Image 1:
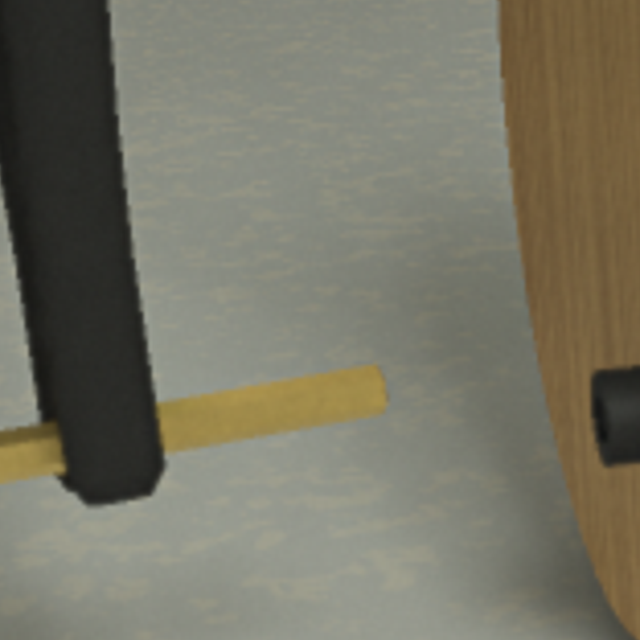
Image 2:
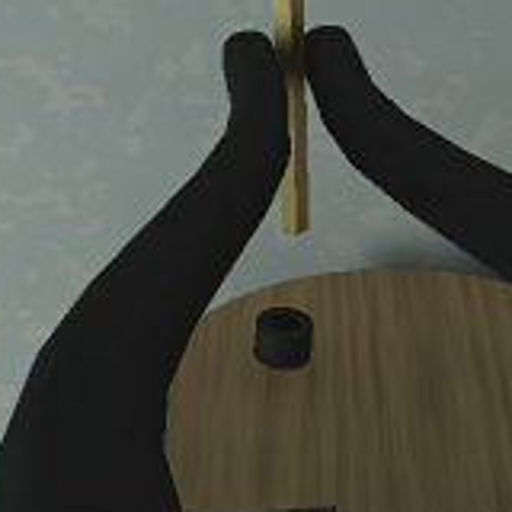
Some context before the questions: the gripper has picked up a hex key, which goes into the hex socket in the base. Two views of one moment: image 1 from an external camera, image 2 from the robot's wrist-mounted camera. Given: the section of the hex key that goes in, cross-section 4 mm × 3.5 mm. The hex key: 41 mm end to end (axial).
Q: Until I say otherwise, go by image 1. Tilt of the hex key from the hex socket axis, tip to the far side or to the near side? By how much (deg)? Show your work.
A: If it were straight, the hex key would be seen about 83° from end-on
It's seen about 77° from end-on
Its back end leans 83 - 77 = 6° to the near side, so its tip points to the far side
Answer: Far side, 6°
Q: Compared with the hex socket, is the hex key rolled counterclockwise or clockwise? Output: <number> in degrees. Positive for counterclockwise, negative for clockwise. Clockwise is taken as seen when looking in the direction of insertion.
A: 8
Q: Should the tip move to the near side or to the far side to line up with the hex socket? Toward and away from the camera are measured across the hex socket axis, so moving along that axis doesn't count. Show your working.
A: Image 1: tip at [382, 388], hex socket at [600, 418]
Image 2: tip at [294, 228], hex socket at [284, 322]
Let g be the gap along the axis, d the offset away from image 1's camera, and s the offset downward in image 1
s ≈ -4.3 mm
In image 1 it looks 16.4 mm out along the axis: 0.98 g + 0.18 d = 16.4
In image 2 it looks 0.1 mm across the axis (right is positive): 0.95 d - 0.31 s = 0.1
Solving: g = 17.0 mm, d = -1.3 mm
Answer: Far side
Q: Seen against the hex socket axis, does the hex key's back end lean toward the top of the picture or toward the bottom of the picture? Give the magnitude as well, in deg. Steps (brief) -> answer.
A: Tip at [382, 388]
20 mm back along its center line: [128, 434]
If it were straight, that would be at [124, 418]
The difference has a component of 16.1 px toward the bottom of the picture
At about 13.15 px/mm, that's 16.1 / 13.15 = 1.2 mm
Its back end leans asin(1.2 / 20) = 3° that way, so its tip points toward the top of the picture
Answer: Down, 3°
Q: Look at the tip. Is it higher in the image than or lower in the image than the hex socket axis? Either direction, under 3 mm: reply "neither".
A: Higher
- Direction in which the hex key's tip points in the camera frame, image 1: [0.96, -0.16, 0.22]
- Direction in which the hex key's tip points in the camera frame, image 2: [0.06, 0.93, 0.36]
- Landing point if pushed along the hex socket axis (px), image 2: [283, 342]
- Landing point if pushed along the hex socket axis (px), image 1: [597, 363]
